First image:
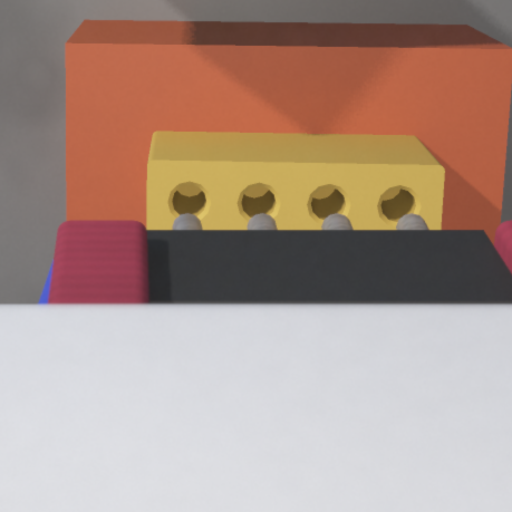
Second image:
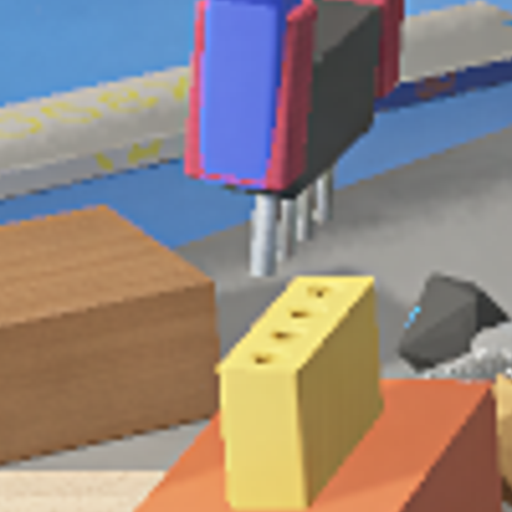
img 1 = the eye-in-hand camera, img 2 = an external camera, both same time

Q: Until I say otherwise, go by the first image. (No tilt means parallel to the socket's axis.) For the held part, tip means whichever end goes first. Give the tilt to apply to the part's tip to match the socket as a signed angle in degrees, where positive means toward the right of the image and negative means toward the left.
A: +2.8°

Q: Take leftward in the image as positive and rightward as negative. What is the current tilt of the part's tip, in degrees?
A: 2.8°

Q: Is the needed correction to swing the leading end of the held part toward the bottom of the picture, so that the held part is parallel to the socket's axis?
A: Yes

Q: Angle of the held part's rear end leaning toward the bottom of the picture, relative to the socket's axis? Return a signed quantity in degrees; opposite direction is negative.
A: 8.2
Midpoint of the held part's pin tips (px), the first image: (299, 226)
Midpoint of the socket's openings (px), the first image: (293, 204)
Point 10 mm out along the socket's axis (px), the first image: (300, 227)
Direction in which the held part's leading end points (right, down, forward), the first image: [0.00, -0.38, 0.93]
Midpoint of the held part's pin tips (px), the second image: (291, 244)
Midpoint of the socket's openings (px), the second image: (297, 321)
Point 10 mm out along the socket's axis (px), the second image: (292, 243)
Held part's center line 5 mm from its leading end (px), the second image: (294, 205)
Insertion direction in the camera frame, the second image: [0.04, 0.97, 0.25]
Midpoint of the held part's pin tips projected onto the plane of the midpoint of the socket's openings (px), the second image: (297, 322)
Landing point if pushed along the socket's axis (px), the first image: (292, 204)
